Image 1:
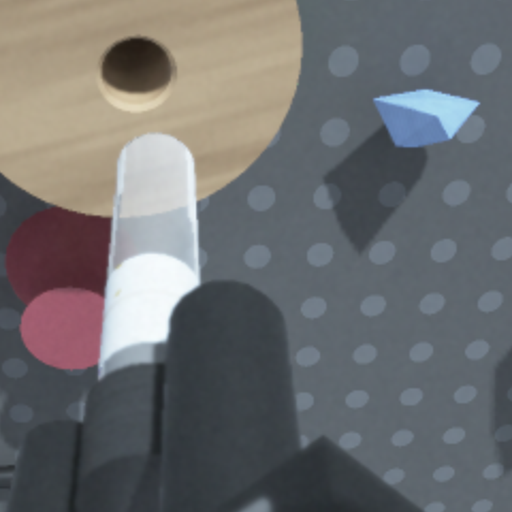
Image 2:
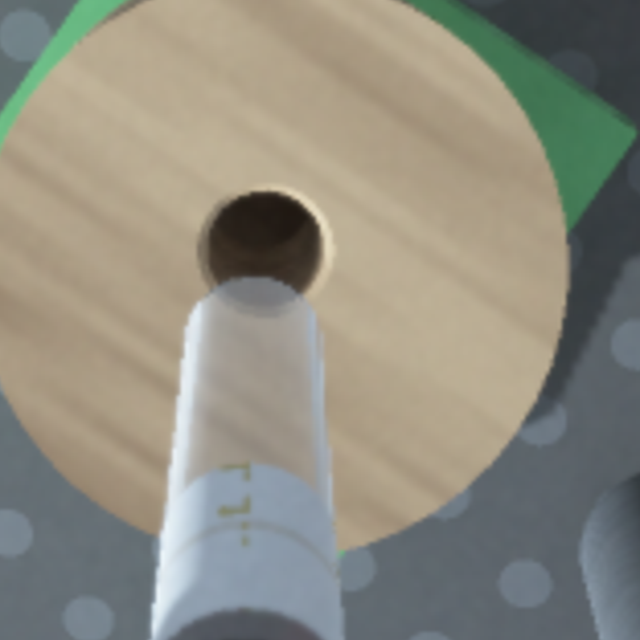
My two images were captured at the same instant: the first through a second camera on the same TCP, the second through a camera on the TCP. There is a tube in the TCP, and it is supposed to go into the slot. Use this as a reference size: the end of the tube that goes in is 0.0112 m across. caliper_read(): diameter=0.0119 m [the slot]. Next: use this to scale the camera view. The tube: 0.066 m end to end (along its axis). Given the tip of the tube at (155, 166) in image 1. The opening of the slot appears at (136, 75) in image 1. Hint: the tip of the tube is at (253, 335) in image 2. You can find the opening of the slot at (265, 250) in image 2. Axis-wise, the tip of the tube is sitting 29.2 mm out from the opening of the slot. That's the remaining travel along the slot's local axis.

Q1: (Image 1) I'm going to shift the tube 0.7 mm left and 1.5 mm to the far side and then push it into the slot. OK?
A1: Not yet. Tilt the tube's tail end 5.0° right and 7.6° to the far side, pivoting on its tip. Then make that move, and guide it straight in.
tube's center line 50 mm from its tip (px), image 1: (151, 392)
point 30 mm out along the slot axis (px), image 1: (153, 179)
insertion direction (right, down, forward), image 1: [-0.12, -0.75, 0.65]
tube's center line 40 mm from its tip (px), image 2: (248, 611)
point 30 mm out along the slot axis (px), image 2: (271, 329)
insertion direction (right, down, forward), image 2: [0.00, -0.02, 1.00]
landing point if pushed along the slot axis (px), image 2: (250, 258)
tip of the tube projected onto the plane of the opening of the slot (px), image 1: (139, 66)

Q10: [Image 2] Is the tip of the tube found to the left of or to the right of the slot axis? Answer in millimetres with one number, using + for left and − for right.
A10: 1.5

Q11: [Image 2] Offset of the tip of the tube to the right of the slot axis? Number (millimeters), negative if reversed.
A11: -1.5
